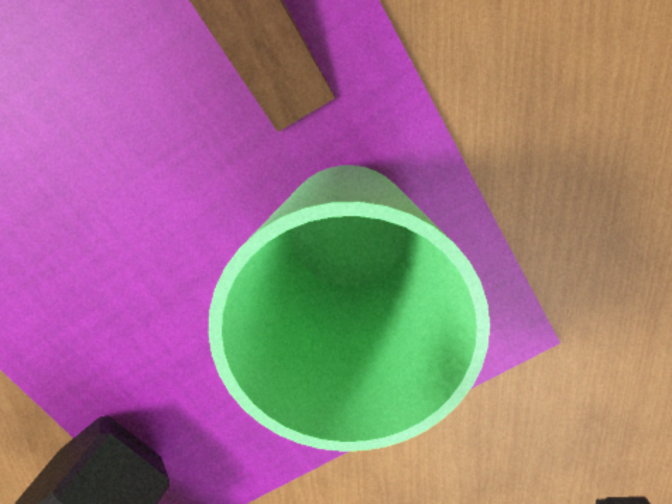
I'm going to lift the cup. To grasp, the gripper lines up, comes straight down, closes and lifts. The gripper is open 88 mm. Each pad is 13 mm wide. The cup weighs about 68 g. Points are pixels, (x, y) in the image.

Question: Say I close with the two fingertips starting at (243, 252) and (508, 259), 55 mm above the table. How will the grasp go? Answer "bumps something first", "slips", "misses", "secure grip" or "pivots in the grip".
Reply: bumps something first
